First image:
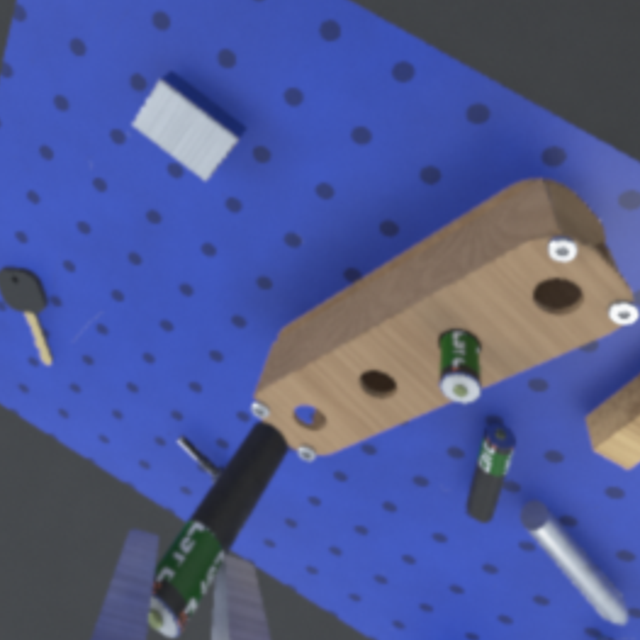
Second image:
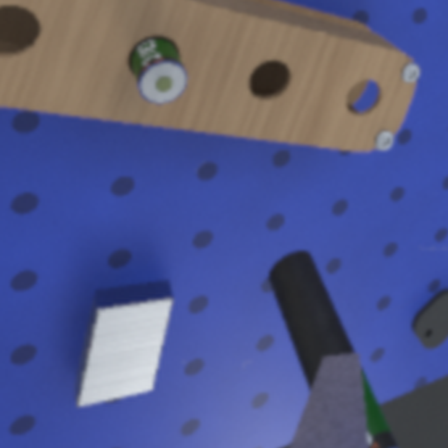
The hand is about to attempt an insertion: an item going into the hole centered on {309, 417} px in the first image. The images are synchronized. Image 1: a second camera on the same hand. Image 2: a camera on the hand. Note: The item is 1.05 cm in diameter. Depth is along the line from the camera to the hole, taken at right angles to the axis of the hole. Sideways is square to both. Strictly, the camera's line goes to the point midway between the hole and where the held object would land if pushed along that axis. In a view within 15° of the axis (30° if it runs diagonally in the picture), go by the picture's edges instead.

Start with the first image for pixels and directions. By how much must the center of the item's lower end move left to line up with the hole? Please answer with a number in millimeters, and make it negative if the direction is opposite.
-9.1
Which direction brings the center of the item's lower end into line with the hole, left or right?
Right
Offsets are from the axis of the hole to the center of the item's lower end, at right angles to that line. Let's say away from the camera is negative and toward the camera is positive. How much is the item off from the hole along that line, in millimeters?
+39.2 mm
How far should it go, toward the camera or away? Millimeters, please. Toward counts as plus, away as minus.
-39.2 mm
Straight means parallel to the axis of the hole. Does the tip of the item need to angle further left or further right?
Further left
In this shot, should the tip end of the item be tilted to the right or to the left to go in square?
It should be tilted to the left.
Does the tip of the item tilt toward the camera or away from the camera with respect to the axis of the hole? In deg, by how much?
1 degree away
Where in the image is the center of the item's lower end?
(271, 438)
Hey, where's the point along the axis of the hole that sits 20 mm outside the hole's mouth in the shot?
(295, 472)
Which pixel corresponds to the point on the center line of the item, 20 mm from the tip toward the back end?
(227, 506)
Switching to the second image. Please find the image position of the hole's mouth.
(363, 97)
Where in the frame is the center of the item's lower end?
(289, 266)
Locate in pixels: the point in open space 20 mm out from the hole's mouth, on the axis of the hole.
(394, 127)
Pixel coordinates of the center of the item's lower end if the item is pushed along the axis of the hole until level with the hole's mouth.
(245, 177)
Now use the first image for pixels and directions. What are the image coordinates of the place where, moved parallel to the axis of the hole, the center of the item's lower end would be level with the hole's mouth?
(305, 327)
